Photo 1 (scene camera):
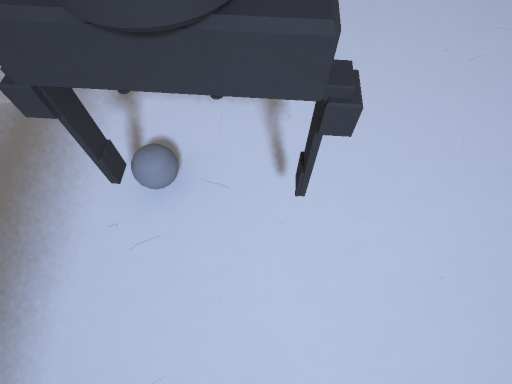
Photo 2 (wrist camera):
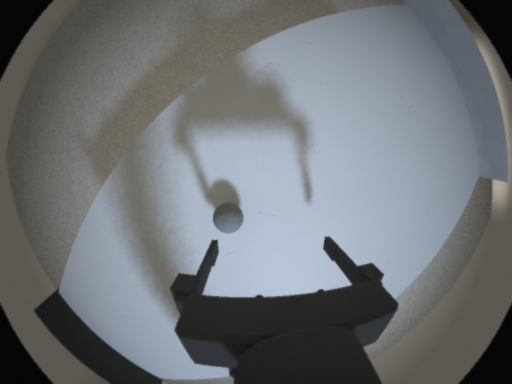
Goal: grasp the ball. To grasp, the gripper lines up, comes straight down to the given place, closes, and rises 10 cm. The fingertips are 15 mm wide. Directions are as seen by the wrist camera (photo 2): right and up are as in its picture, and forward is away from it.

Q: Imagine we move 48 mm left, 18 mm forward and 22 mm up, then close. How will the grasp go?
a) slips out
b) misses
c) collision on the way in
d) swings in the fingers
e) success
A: e

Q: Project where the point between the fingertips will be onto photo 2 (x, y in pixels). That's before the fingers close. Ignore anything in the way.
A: [227, 220]

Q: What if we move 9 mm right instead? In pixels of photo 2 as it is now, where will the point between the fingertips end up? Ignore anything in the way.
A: [281, 245]

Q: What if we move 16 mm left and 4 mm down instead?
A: [256, 250]
